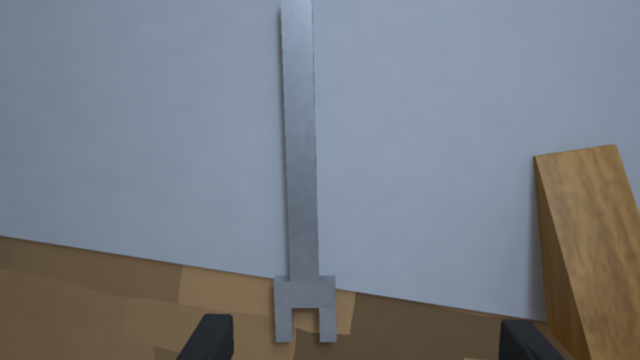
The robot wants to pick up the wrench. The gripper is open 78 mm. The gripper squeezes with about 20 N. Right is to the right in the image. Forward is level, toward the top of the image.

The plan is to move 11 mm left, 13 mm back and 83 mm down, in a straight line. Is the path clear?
Yes

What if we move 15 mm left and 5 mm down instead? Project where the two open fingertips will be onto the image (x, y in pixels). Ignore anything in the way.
(190, 325) and (444, 330)

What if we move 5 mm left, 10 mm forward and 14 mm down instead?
(226, 284) and (467, 288)

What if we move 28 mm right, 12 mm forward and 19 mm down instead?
(328, 274) and (567, 278)
